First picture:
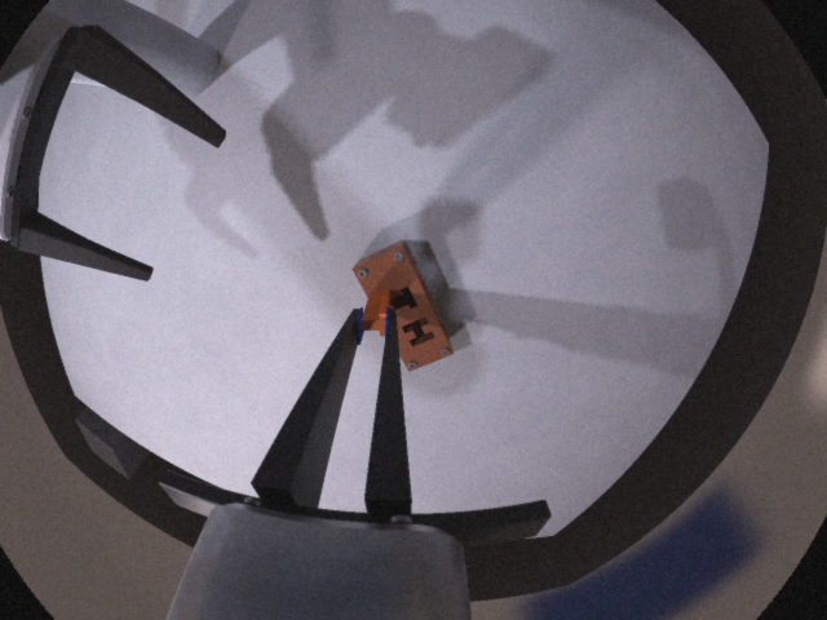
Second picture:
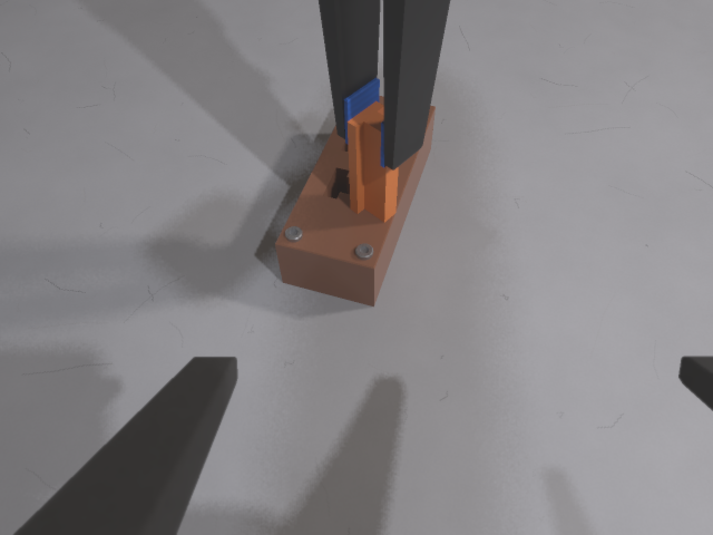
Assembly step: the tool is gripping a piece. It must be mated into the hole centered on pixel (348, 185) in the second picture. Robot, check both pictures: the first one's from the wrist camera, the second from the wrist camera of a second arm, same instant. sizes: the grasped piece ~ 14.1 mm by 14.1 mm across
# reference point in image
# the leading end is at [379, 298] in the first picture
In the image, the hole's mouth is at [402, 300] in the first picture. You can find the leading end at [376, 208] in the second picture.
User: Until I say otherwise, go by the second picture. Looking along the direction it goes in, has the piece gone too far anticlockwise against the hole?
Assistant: No
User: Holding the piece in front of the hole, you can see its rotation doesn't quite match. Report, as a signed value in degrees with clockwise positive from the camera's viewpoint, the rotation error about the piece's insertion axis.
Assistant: +25 degrees
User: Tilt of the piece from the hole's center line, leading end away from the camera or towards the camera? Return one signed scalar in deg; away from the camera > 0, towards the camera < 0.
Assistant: 0
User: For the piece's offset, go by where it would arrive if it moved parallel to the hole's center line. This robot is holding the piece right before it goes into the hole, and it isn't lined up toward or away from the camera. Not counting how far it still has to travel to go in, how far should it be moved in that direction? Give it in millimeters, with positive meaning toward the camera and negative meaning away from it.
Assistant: -12 mm
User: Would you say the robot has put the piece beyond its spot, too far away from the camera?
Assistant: No
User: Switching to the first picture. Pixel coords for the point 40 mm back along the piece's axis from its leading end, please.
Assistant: [374, 323]
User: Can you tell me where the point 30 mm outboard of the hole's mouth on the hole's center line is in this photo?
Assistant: [402, 318]
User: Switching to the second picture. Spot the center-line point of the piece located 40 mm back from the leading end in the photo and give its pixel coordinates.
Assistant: [377, 127]
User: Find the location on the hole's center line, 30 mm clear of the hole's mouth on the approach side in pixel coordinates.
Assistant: [346, 126]
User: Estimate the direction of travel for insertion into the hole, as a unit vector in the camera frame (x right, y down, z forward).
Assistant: [0.02, 0.59, 0.81]
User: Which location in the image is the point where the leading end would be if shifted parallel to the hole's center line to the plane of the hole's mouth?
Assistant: [376, 208]
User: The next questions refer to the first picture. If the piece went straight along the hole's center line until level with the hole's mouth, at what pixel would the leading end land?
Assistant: [379, 298]
